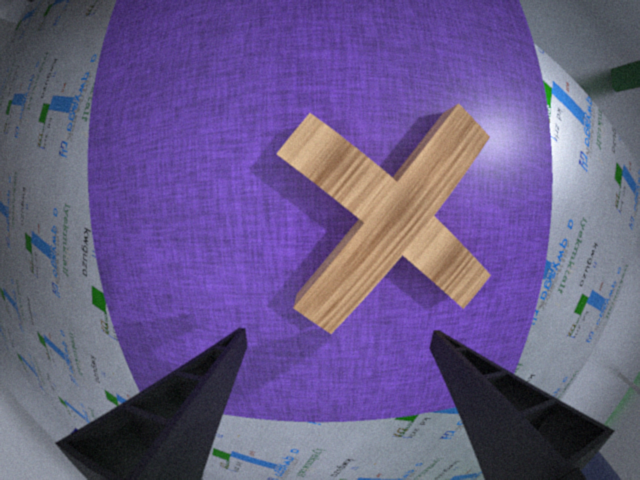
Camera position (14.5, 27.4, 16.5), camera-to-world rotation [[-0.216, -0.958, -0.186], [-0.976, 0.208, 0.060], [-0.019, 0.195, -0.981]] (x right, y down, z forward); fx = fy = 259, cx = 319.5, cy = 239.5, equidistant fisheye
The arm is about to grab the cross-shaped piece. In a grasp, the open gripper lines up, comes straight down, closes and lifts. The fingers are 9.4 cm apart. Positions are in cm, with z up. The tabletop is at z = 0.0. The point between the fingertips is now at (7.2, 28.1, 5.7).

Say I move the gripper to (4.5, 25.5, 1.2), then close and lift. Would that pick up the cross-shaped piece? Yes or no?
No
